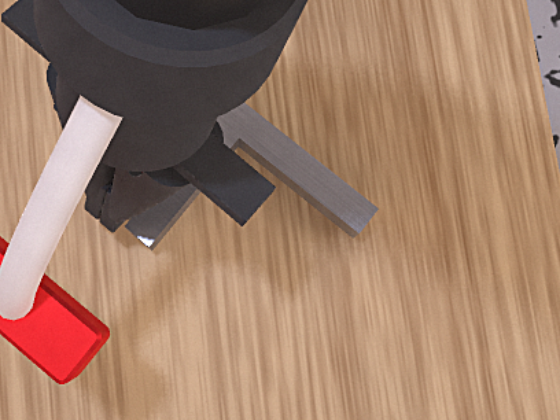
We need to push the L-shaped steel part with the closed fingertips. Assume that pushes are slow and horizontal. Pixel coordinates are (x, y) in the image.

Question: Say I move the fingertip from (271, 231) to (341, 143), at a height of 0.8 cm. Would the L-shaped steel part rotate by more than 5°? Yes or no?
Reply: Yes

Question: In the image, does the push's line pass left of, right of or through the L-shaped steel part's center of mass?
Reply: Right of it

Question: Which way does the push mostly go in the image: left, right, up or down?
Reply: up
